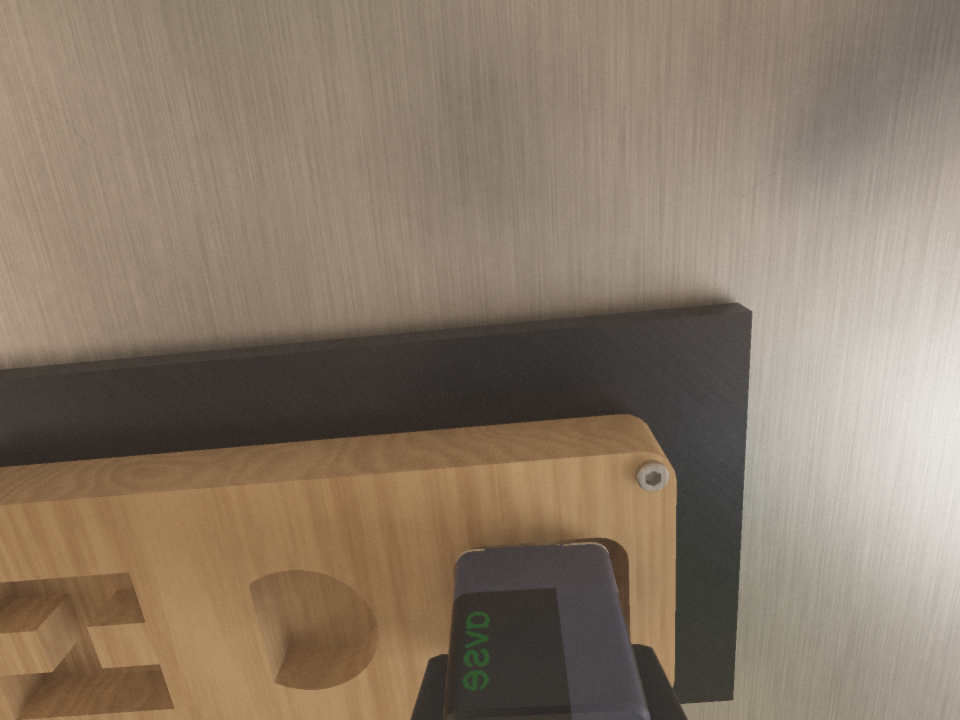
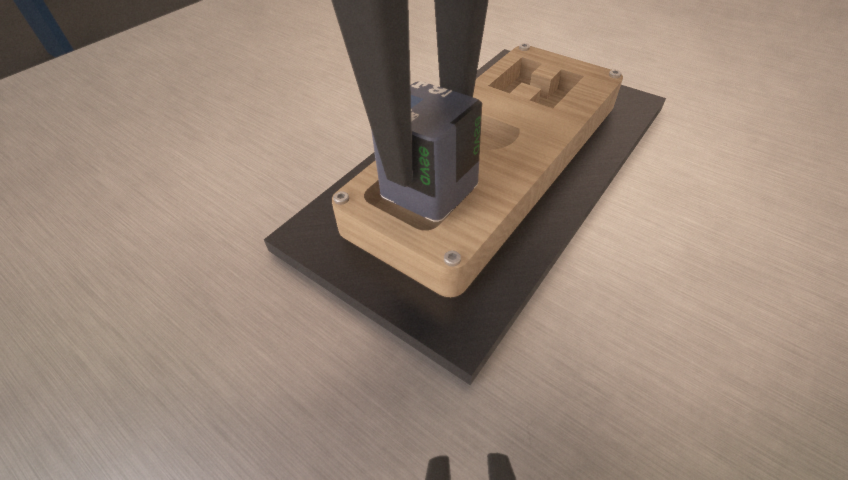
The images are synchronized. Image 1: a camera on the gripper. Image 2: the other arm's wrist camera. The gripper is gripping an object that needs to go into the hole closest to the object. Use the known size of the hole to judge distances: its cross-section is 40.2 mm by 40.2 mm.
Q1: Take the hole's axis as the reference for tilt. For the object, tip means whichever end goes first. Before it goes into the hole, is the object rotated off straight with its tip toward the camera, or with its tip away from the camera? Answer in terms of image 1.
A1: It's rotated with its tip toward the camera.

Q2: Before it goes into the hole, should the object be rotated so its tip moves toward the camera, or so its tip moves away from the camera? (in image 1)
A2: It should be rotated so its tip moves away from the camera.

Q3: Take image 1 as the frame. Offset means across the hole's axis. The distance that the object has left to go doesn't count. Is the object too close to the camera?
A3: Yes.

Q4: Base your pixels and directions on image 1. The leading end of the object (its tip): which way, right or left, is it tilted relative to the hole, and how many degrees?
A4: Right, 2°

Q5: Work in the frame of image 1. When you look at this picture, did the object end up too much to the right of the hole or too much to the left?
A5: left

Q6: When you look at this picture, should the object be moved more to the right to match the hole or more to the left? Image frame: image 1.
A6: right
